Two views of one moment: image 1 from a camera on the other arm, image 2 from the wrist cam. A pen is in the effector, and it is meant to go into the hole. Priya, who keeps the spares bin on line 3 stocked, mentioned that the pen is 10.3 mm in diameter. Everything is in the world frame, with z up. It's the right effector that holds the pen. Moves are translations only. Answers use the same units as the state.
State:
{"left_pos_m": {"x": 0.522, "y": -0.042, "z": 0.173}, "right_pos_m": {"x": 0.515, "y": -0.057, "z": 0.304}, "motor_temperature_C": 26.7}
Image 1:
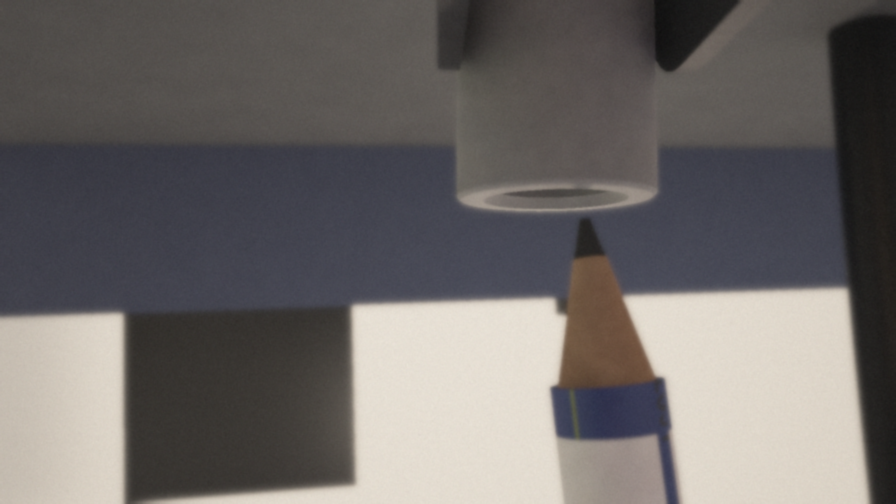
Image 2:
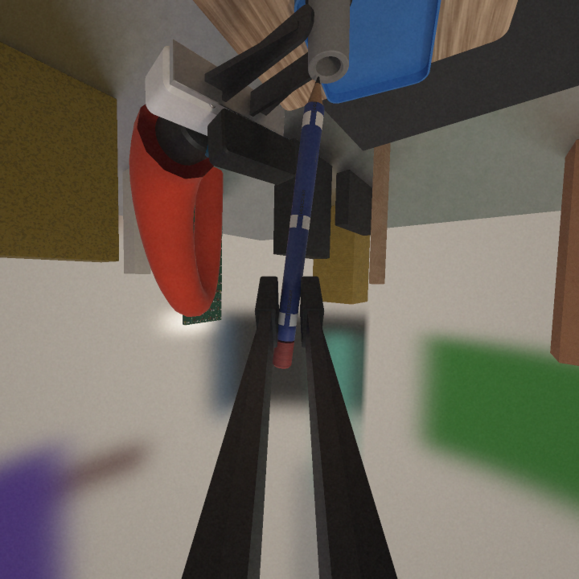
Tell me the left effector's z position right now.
0.173 m
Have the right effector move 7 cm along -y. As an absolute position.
{"x": 0.515, "y": -0.127, "z": 0.304}
